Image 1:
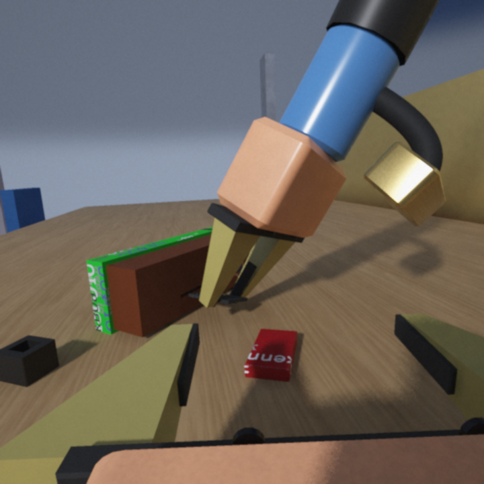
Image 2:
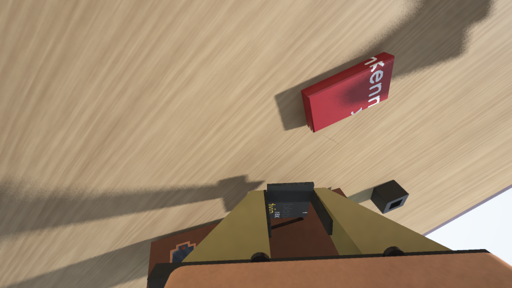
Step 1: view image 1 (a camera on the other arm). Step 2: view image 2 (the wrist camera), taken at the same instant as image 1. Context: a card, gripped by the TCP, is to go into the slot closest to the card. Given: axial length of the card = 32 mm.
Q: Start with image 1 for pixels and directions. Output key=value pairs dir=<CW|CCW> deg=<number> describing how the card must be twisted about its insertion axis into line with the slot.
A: dir=CCW deg=15

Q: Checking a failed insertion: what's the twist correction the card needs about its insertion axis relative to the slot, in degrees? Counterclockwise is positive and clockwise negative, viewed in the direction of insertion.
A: 15°

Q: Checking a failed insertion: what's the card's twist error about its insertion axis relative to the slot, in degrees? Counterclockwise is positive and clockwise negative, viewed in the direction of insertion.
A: -15°
